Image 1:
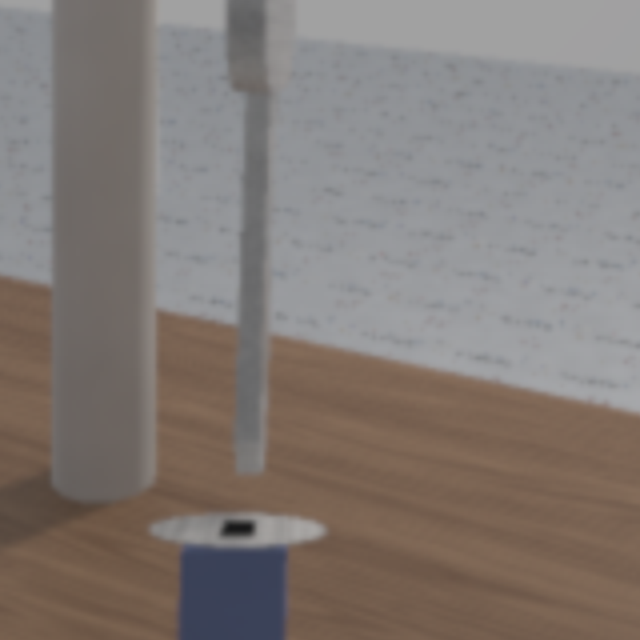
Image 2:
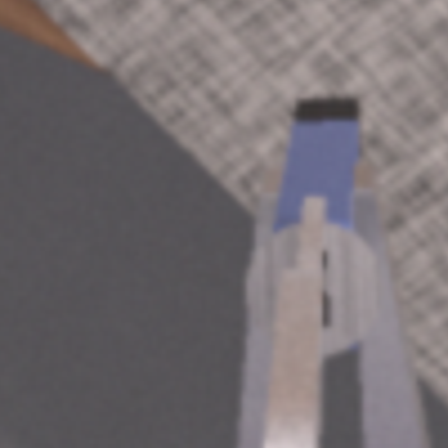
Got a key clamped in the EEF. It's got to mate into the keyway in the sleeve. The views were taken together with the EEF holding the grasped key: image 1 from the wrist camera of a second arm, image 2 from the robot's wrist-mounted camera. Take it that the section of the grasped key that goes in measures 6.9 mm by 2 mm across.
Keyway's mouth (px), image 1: (238, 529)
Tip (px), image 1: (250, 470)
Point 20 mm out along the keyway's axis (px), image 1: (247, 244)
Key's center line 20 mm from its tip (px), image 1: (258, 210)
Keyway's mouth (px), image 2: (314, 289)
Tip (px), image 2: (314, 206)
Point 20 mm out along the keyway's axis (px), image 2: (303, 389)
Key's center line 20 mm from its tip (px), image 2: (305, 328)
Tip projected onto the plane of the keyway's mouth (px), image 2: (316, 195)
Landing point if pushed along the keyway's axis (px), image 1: (249, 509)
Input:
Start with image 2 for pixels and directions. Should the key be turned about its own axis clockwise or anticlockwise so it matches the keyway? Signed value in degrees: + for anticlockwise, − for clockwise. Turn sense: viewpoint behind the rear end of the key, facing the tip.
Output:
+4
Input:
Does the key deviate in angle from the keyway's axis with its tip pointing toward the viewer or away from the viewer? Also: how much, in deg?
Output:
8° toward
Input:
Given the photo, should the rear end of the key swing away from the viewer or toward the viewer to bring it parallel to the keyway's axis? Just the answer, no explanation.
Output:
Toward
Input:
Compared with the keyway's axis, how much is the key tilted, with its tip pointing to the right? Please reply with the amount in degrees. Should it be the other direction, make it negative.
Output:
-1
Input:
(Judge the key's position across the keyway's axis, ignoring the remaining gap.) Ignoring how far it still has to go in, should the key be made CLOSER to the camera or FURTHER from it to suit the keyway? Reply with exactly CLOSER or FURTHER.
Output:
FURTHER
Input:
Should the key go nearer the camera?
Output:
No
